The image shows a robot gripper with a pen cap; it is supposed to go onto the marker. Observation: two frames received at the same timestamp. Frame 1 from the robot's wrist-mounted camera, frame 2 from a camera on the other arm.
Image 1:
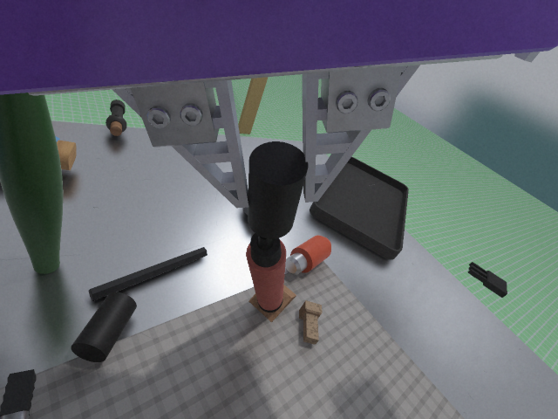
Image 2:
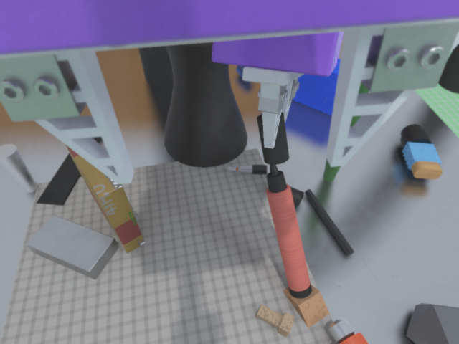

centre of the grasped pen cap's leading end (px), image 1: [270, 219]
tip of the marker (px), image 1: [264, 234]
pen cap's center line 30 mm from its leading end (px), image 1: [278, 164]
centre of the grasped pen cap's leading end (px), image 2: [276, 159]
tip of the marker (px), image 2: [272, 163]
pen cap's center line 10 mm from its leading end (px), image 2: [274, 145]
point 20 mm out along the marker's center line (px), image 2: [266, 136]
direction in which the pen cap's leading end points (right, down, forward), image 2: [0.20, 0.87, 0.46]
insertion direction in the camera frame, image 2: [0.25, 0.91, 0.34]
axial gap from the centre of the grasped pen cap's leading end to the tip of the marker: 3.9 mm
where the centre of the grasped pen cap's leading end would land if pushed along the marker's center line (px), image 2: [277, 164]
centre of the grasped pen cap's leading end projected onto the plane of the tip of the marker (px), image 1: [271, 223]
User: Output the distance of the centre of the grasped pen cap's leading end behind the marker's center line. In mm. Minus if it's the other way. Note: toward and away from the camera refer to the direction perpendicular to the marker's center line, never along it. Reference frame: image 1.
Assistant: 4.4
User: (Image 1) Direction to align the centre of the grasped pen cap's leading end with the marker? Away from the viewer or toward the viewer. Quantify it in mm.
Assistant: toward, 4.4 mm
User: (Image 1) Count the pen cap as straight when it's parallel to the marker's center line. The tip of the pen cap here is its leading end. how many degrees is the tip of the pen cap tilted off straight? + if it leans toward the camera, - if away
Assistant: +5.0°
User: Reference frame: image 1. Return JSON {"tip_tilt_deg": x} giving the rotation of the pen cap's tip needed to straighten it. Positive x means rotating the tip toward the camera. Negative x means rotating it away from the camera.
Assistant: {"tip_tilt_deg": -5.0}
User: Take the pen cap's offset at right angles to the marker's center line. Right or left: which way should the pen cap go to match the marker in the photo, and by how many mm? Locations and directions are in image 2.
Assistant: Left, 3.5 mm
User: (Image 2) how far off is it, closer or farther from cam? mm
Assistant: closer, 3.8 mm
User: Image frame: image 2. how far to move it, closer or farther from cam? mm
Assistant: farther, 3.8 mm
